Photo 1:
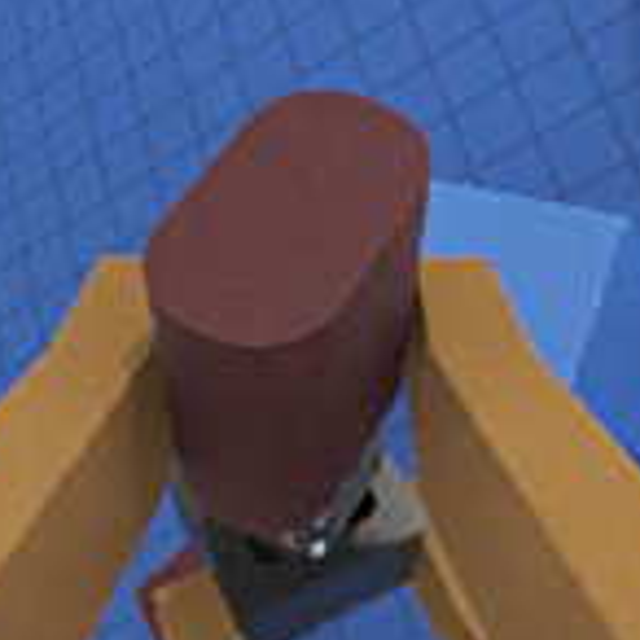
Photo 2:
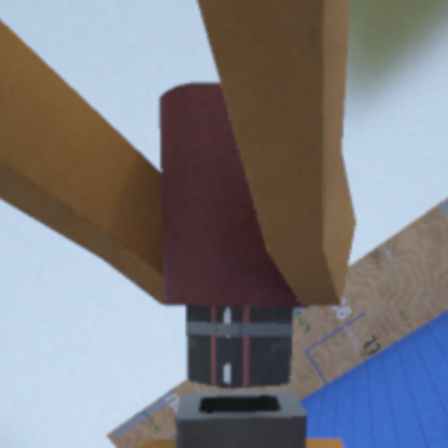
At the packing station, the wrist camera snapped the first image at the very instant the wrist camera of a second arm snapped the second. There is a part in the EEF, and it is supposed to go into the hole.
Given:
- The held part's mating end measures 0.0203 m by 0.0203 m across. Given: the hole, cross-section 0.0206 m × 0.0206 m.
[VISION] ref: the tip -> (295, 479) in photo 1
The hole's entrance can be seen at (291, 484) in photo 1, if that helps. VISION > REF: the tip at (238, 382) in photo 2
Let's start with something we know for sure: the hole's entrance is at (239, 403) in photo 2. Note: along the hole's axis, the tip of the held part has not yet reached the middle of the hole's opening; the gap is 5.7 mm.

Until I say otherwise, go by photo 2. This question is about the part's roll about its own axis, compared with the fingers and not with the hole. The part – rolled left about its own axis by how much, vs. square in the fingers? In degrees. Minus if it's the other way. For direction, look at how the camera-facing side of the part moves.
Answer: 30

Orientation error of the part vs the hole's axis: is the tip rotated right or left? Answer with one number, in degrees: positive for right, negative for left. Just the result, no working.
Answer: -2

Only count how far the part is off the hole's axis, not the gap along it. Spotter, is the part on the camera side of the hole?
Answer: Yes

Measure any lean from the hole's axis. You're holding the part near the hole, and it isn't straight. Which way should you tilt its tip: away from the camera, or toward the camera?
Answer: away

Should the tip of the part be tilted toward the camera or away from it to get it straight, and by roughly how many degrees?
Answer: Away from the camera, 3°

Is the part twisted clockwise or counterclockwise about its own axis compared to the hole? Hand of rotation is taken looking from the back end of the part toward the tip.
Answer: Counterclockwise
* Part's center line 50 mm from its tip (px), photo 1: (293, 260)
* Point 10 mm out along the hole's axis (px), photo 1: (290, 455)
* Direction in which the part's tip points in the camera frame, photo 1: [-0.01, 0.56, 0.83]
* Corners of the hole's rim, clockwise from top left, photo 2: (200, 396), (275, 394), (283, 411), (197, 413)
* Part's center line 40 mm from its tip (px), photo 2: (240, 205)
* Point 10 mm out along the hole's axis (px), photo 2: (238, 364)
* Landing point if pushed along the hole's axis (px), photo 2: (238, 405)
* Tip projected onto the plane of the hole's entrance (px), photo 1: (295, 495)
